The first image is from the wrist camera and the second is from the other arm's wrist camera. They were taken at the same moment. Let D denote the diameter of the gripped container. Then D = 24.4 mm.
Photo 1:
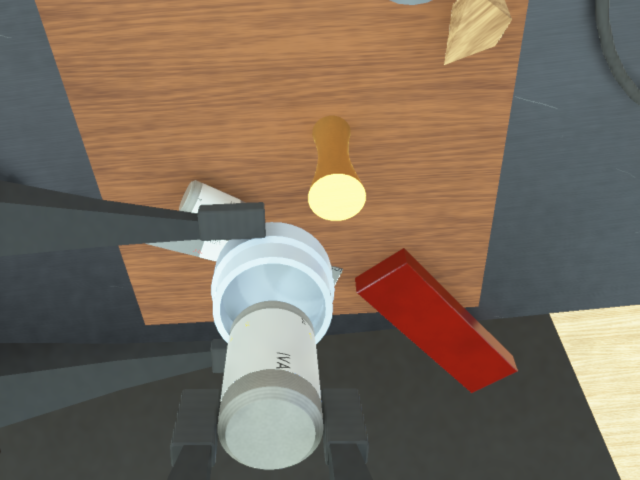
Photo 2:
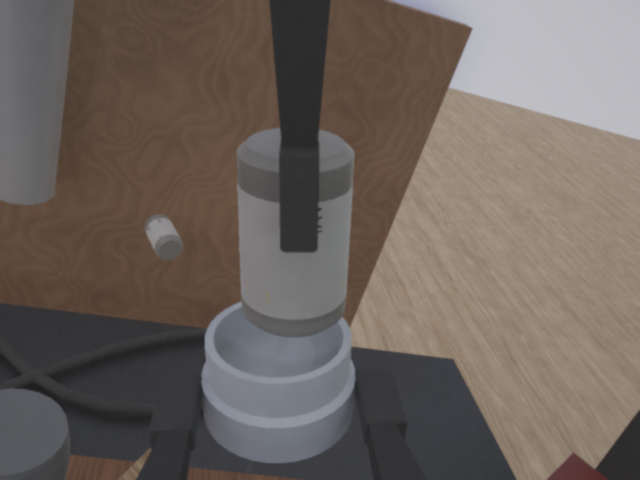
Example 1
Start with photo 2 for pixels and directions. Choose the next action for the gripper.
Shift the gripped container 3.5 mm left. Then guide it straight in.
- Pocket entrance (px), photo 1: [273, 310]
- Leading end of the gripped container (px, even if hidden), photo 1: [272, 333]
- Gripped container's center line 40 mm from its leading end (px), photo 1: [270, 429]
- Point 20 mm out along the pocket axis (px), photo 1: [272, 349]
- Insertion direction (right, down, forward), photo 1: [-0.06, -0.41, 0.91]
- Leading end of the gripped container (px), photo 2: [293, 311]
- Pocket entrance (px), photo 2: [278, 334]
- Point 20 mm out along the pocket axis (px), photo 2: [278, 263]
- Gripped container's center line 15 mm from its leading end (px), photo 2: [294, 256]
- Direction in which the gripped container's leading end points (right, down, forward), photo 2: [-0.03, 0.88, 0.46]
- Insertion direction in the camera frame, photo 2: [-0.03, 0.89, 0.46]
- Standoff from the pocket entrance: 6.9 mm
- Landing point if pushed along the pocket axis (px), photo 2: [293, 335]
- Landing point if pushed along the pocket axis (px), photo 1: [272, 321]
